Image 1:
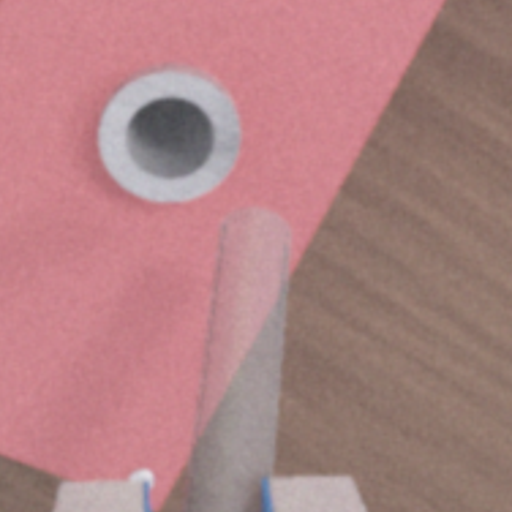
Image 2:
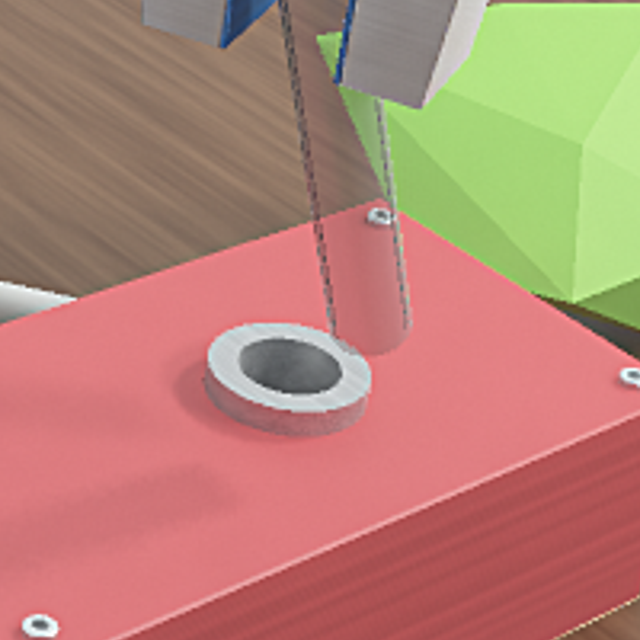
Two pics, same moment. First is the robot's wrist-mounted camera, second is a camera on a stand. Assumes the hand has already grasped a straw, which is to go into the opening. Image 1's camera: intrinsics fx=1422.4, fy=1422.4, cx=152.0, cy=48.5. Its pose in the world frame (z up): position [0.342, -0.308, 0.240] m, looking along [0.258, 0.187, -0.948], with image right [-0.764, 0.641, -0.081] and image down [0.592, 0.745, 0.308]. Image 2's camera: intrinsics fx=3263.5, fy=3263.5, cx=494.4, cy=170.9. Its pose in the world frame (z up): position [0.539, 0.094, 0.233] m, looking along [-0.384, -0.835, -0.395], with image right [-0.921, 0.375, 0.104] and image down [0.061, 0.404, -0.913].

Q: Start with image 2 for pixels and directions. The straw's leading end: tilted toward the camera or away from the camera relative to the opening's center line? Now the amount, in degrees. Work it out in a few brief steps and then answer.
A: If it were straight, the straw would be seen about 60° from end-on
It's seen about 44° from end-on
Its back end leans 60 - 44 = 16° toward the camera, so its leading end points away from the camera
=> Away, 16°
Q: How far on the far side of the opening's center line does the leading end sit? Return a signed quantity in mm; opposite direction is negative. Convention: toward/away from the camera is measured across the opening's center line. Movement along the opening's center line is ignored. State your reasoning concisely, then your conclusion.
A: Image 2: leading end at (370, 326), opening at (290, 366)
Image 1: leading end at (255, 232), opening at (170, 138)
Let g be the gap along the axis, d the offset away from image 2's camera, and s the offset to the right in image 2
s ≈ 9.1 mm
In image 2 it looks 6.6 mm out along the axis: 0.86 g + 0.52 d - 0.01 s = 6.6
In image 1 it looks 14.1 mm out along the axis: 0.41 g - 0.89 d - 0.19 s = 14.1
Solving: g = 14.5 mm, d = -11.1 mm
=> -11.1
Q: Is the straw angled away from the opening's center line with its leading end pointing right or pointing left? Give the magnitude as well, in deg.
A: Right, 13°
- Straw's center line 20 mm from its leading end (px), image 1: (243, 343)
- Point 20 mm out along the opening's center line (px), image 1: (173, 198)
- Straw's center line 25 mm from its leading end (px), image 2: (350, 180)
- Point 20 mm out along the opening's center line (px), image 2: (314, 232)
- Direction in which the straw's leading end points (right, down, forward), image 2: [0.07, 0.73, 0.68]
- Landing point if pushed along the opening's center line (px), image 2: (352, 424)
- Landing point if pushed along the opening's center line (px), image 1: (247, 187)
